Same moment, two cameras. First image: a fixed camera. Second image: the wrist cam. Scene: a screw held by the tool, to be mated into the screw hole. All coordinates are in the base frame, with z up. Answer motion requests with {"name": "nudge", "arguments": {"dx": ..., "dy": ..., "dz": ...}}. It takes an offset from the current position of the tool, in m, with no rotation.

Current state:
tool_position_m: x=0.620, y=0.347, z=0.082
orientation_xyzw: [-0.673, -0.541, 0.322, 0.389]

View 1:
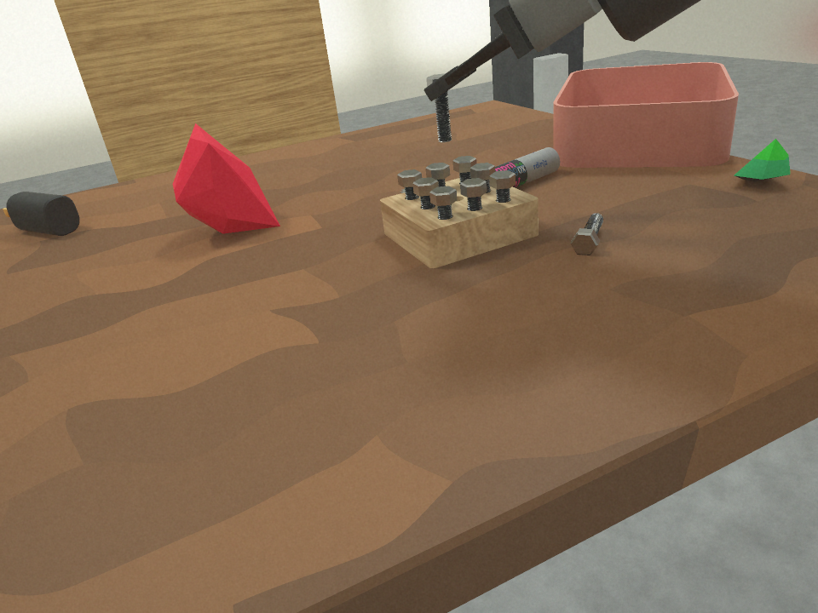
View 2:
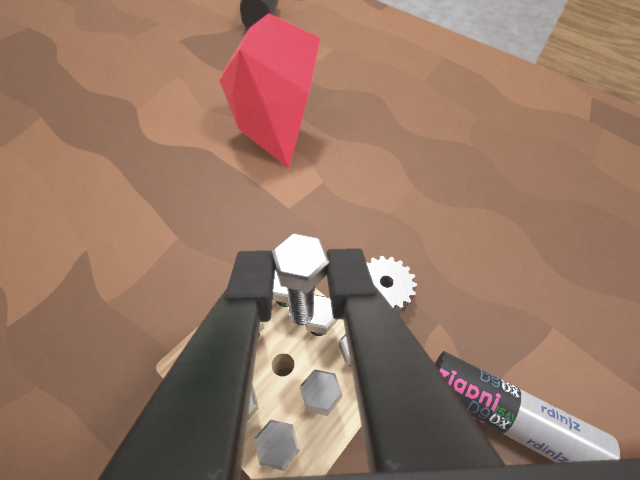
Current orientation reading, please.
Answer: [-0.673, -0.541, 0.322, 0.389]
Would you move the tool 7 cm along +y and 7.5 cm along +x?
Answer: {"name": "nudge", "arguments": {"dx": 0.075, "dy": 0.070, "dz": 0.000}}
